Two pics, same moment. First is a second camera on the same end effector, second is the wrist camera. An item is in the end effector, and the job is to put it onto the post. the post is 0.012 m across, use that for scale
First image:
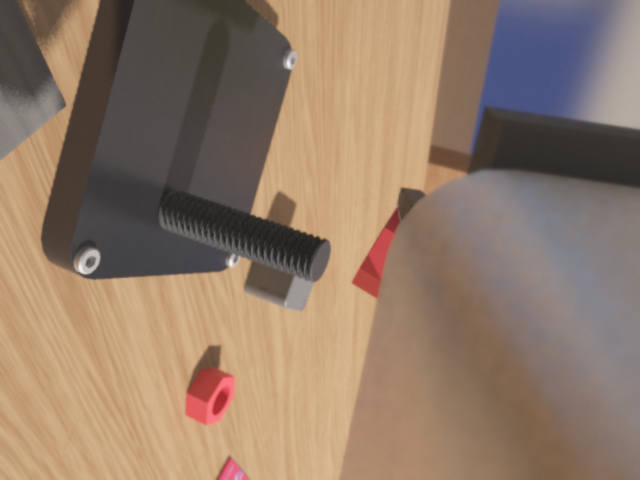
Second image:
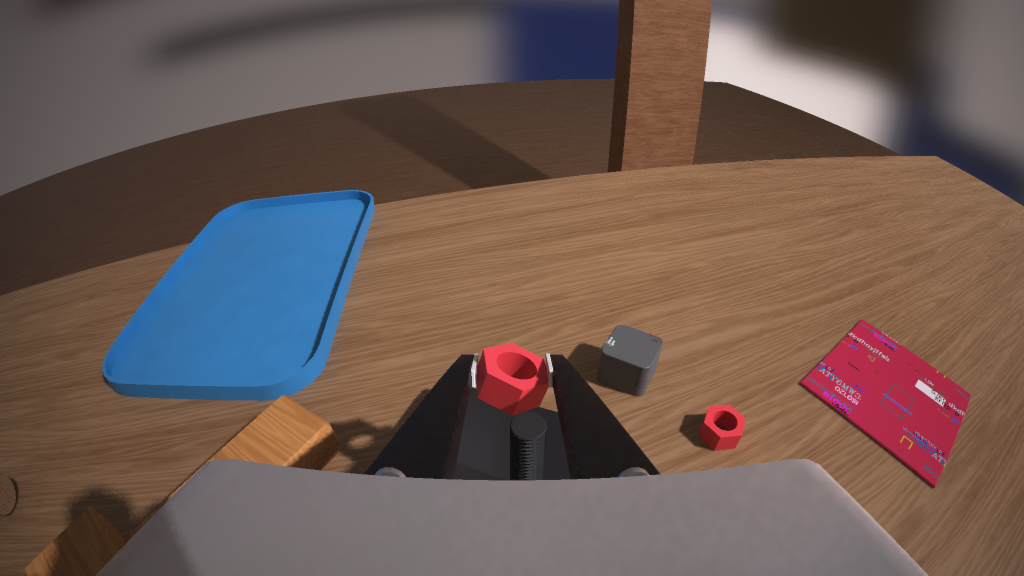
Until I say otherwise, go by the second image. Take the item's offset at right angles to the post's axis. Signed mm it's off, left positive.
6.9 mm
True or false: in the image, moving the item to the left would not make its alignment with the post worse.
False
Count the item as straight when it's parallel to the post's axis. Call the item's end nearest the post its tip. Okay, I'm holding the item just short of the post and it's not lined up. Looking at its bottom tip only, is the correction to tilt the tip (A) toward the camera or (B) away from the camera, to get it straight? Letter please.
B
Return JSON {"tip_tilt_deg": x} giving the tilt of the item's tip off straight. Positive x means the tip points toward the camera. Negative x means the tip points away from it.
{"tip_tilt_deg": 7}
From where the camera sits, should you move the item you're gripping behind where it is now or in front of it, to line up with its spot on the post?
In front
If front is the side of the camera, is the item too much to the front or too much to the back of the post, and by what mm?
Too much to the back, 4.2 mm.
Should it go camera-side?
Yes.
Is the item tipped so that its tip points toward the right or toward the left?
Its tip points toward the left.
